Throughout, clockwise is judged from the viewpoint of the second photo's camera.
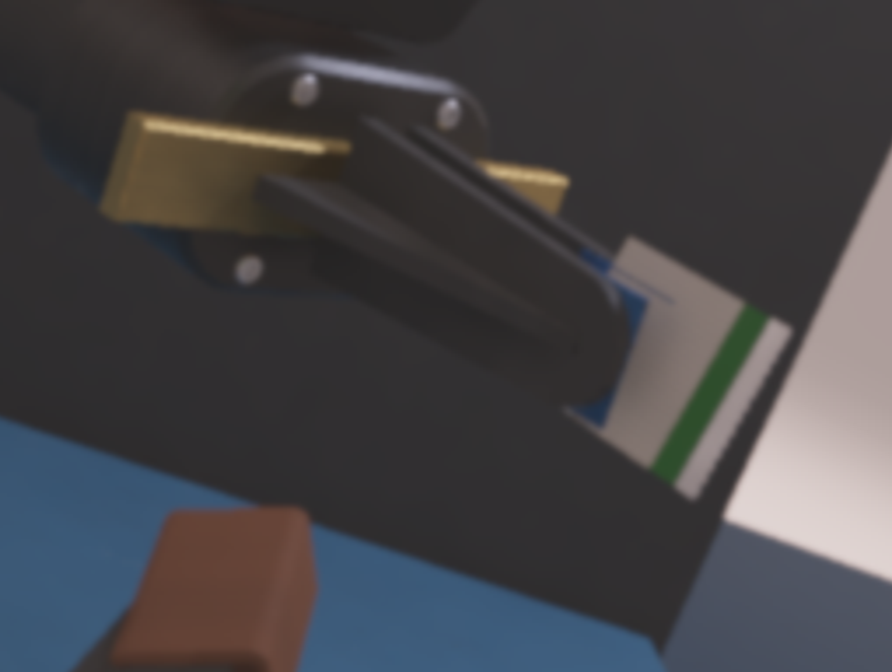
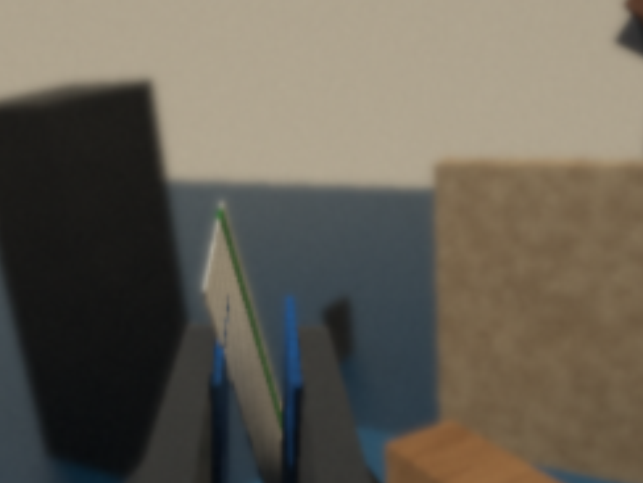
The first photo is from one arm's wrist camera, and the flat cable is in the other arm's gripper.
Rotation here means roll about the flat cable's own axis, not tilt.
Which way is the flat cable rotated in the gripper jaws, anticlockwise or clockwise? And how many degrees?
Anticlockwise, 16°

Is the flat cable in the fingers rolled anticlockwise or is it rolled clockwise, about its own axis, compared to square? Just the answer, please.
Anticlockwise
